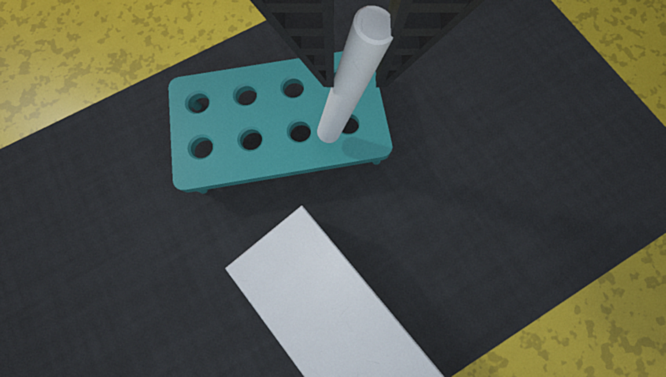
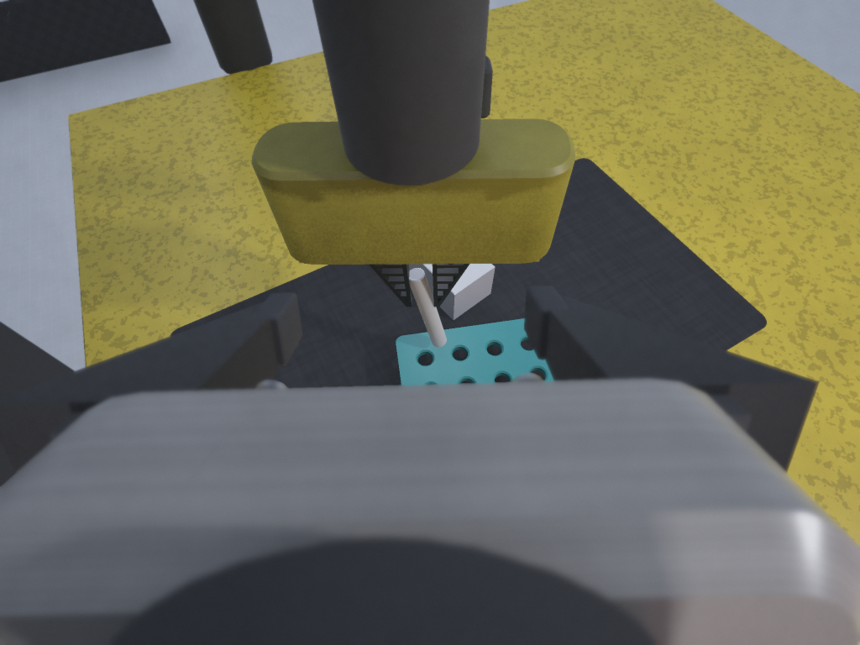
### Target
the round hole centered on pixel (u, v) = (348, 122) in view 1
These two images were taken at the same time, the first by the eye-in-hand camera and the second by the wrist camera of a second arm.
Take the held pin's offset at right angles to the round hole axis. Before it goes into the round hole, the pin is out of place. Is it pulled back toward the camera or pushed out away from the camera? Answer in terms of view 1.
Pulled back

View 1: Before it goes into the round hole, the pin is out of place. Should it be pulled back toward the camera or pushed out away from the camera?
Pushed out

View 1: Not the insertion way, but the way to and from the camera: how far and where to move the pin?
9.1 mm farther from the camera

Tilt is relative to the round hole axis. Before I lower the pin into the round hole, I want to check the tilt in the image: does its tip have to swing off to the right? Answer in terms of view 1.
Yes

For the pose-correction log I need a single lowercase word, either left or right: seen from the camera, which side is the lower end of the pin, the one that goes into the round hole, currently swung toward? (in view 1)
left

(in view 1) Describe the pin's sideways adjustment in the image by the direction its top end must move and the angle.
Left, 11°

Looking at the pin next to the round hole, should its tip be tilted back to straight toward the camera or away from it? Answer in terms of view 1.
Its tip should be tilted back toward the camera.

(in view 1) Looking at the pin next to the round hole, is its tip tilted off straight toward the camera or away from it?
Its tip is tilted off away from the camera.

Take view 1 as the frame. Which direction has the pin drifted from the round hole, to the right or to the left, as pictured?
It has drifted to the left.

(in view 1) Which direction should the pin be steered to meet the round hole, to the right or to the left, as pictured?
It should be steered to the right.
